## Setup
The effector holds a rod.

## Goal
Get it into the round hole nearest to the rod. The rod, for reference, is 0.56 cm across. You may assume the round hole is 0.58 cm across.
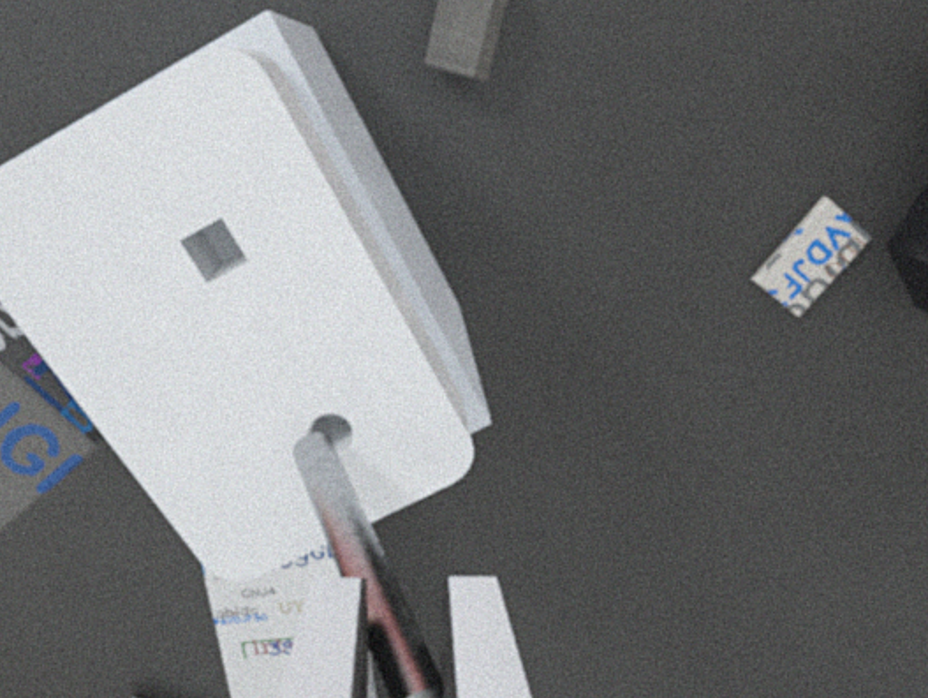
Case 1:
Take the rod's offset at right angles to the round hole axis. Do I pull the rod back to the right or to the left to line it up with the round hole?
right
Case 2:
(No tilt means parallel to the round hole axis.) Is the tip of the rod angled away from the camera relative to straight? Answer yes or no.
no
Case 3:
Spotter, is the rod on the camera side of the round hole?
No
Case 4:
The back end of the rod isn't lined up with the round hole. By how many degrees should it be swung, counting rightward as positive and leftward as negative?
-21°
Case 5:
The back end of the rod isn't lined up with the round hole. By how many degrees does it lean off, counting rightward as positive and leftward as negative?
+21°
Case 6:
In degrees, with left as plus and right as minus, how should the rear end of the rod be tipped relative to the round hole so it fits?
+21°
